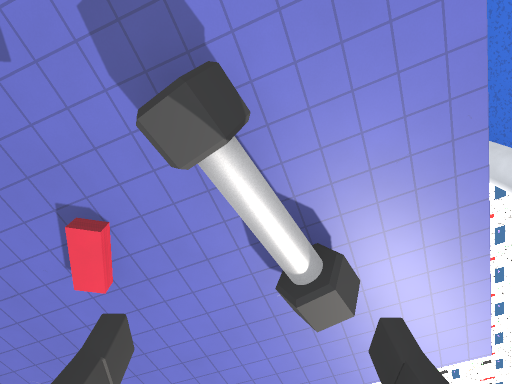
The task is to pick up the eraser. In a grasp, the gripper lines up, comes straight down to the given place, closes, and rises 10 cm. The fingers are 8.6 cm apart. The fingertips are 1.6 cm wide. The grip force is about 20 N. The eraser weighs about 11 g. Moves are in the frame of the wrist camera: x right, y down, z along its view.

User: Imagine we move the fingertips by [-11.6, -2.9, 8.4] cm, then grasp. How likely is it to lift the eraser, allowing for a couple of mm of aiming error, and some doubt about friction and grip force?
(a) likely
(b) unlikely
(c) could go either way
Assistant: a

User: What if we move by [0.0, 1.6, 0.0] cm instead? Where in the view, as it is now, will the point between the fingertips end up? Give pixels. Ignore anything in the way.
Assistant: [253, 377]

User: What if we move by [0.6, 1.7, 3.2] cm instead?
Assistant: [266, 332]

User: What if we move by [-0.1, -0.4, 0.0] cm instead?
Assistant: [249, 321]

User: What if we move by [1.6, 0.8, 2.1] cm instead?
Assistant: [290, 325]

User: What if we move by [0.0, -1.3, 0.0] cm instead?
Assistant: [253, 297]

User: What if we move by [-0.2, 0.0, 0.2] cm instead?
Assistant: [248, 330]

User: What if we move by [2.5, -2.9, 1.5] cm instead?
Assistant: [315, 243]
